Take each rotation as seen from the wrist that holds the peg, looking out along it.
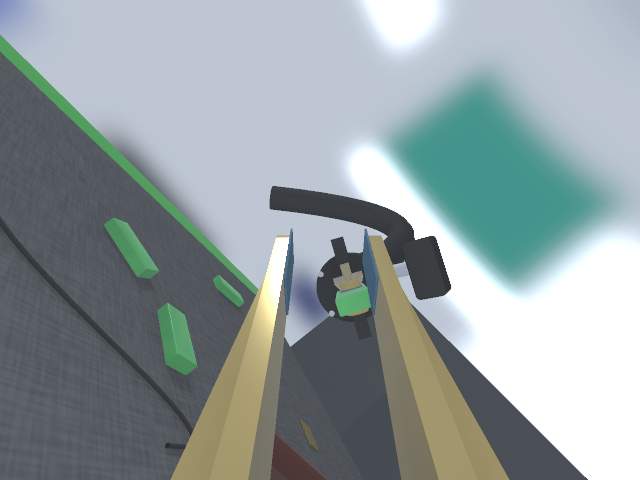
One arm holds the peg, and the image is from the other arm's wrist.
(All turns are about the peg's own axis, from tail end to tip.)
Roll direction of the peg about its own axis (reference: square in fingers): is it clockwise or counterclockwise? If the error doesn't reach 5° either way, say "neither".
neither

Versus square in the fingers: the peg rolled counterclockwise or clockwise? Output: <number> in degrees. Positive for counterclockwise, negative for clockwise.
-3
